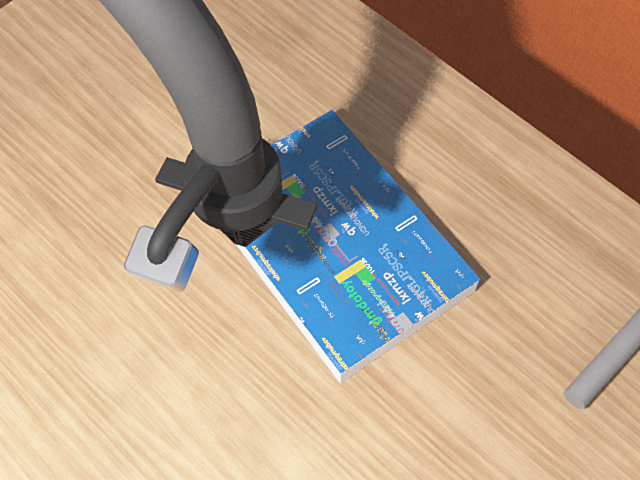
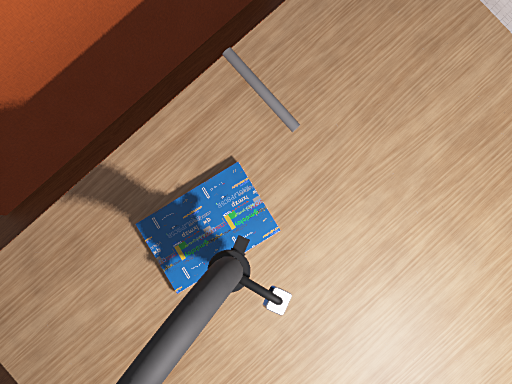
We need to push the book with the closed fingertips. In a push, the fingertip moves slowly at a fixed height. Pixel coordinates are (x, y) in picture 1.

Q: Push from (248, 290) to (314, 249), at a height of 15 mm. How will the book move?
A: It slides along with almost no turn.
